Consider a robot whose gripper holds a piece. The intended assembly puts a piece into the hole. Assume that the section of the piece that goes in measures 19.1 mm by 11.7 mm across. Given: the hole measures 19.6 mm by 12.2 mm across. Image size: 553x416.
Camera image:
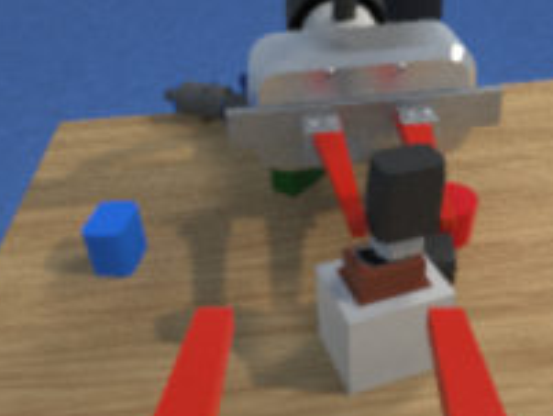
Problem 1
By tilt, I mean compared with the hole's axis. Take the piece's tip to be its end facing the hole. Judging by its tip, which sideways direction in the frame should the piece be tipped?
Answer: Right
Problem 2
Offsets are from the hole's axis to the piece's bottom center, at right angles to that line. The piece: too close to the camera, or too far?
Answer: Too far
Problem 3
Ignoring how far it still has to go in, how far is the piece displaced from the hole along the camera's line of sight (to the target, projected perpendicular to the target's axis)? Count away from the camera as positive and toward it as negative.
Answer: +2.7 mm
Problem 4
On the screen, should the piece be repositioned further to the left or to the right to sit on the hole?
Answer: It should be repositioned further to the left.
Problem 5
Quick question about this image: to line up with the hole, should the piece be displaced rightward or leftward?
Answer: It should be displaced leftward.
